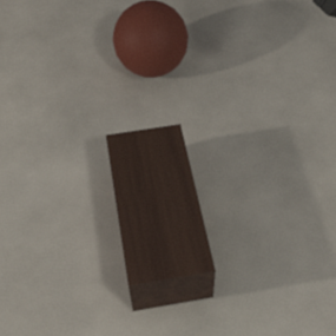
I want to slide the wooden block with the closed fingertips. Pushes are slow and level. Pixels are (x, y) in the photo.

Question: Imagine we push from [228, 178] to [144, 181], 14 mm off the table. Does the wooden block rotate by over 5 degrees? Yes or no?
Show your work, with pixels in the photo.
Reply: In the photo, it goes mostly left.
The center of mass is at [157, 213].
The push's line passes above the center of mass.
Pushing left, above the center of mass, turns it counterclockwise.
Answer: Yes
